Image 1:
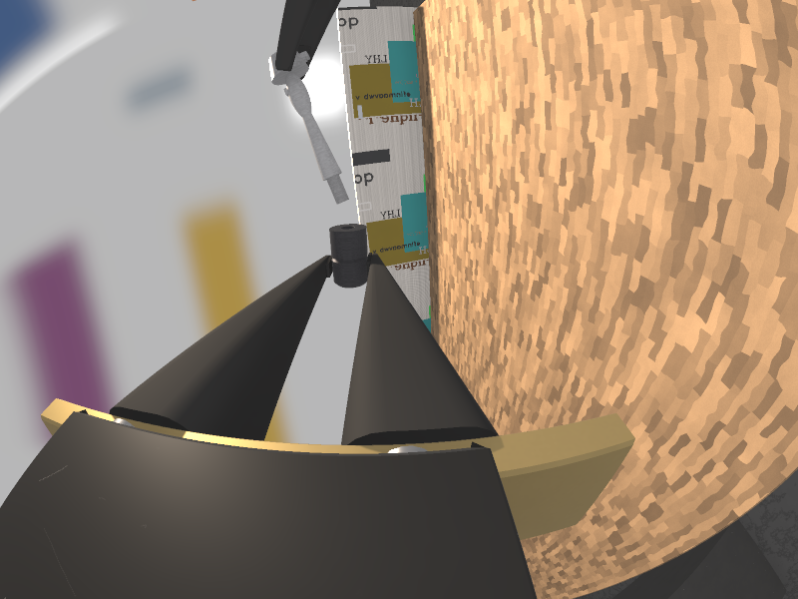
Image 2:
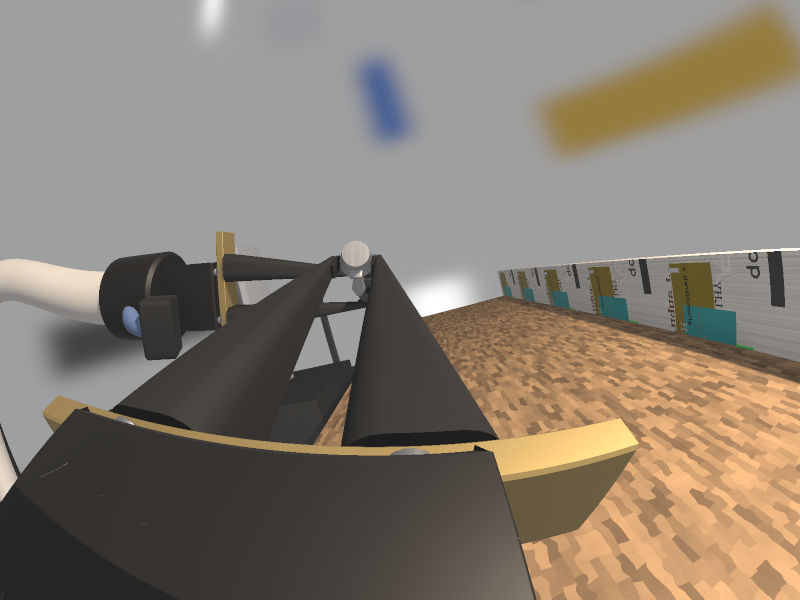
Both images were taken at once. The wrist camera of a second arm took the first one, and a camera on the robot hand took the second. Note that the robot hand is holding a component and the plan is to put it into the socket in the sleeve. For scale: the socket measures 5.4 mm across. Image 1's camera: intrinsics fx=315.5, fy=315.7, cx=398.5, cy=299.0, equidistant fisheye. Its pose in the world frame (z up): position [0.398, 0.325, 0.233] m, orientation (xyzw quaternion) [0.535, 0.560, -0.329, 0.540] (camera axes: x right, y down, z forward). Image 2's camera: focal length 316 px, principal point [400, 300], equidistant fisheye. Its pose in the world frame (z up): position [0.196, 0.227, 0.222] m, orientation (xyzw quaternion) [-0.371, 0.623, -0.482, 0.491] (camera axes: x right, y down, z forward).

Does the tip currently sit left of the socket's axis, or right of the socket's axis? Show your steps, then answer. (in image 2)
Tip at [359, 292], socket at [368, 291]
Gap along the axis ≈ 11.3 mm
Pushed straight in, it lands at [360, 290]
Its miss has a component of 8.4 px left
Scale that way ≈ 1.54 px/mm
Offset = 8.4 / 1.54 = 5.5 mm
Answer: left

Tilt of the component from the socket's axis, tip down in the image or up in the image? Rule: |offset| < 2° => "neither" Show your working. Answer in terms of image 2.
Tip at [359, 292]
50 mm back along its center line: [356, 265]
If it were straight, that would be at [352, 304]
The difference has a component of 37.7 px up in the image
At about 2.19 px/mm, that's 37.7 / 2.19 = 17.2 mm
Its tail end leans asin(17.2 / 50) = 20° that way, so its tip points down in the image
Answer: down

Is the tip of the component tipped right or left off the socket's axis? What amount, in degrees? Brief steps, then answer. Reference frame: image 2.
Tip at [359, 292]
50 mm back along its center line: [356, 265]
If it were straight, that would be at [352, 304]
The difference has a component of 4.8 px right
At about 2.18 px/mm, that's 4.8 / 2.18 = 2.2 mm
Its tail end leans asin(2.2 / 50) = 3° that way, so its tip points left
Answer: left, 3°
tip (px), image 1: [343, 201]
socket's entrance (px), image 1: [347, 227]
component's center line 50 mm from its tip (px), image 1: [295, 87]
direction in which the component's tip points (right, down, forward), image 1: [0.36, 0.86, 0.37]
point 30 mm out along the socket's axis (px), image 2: [366, 296]
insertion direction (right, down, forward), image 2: [-0.06, -0.13, 0.99]
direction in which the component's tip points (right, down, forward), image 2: [-0.10, 0.22, 0.97]
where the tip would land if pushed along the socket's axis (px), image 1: [344, 230]
